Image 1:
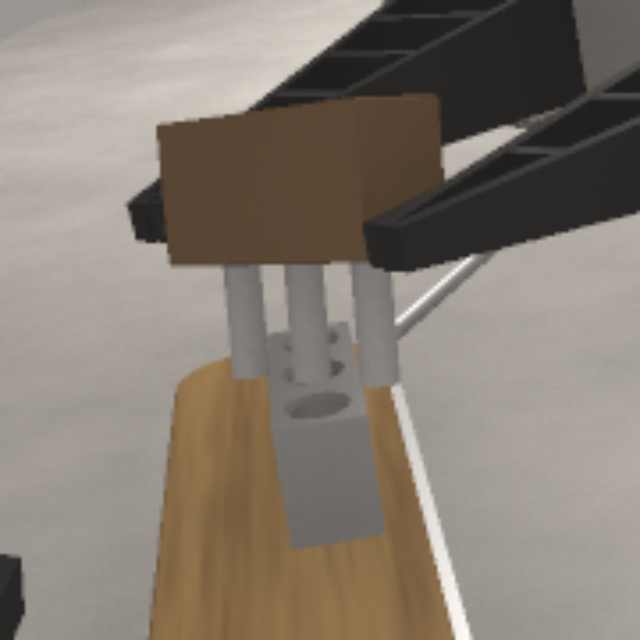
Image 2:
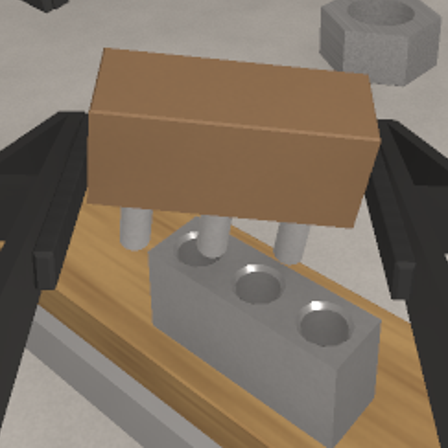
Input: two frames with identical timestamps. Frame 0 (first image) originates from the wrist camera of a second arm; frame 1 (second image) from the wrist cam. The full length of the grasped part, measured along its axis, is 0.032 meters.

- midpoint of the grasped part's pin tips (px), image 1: [313, 380]
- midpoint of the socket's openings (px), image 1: [312, 371]
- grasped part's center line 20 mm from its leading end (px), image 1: [298, 214]
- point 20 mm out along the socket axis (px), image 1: [287, 220]
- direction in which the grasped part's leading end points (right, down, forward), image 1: [0.08, 0.99, 0.11]
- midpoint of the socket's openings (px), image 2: [258, 283]
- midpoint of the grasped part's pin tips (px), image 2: [211, 245]
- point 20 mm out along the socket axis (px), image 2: [258, 173]
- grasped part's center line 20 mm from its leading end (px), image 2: [226, 156]
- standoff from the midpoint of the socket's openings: 2.2 mm
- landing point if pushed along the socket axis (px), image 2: [212, 256]
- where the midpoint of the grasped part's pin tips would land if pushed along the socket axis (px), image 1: [315, 397]
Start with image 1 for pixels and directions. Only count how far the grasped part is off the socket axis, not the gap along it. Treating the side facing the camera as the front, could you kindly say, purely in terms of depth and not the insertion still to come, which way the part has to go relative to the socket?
Toward the back
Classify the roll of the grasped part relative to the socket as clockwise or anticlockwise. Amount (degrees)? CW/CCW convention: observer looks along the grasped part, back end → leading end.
40° anticlockwise
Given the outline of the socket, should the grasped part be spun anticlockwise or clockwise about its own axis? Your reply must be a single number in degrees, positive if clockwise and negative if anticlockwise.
40
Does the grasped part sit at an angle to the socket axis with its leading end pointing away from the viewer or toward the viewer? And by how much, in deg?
13° toward
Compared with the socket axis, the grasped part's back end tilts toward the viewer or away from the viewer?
away
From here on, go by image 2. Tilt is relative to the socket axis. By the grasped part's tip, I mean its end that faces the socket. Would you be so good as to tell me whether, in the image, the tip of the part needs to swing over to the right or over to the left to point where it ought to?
It needs to swing 7° over to the right.
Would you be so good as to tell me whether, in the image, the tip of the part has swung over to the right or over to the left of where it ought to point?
It has swung 7° over to the left.
